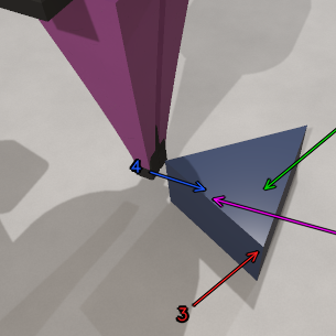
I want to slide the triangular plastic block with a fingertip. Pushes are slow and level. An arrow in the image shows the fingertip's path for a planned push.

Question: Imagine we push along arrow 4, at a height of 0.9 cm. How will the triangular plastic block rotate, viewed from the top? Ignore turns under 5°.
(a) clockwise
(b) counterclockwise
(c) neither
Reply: b
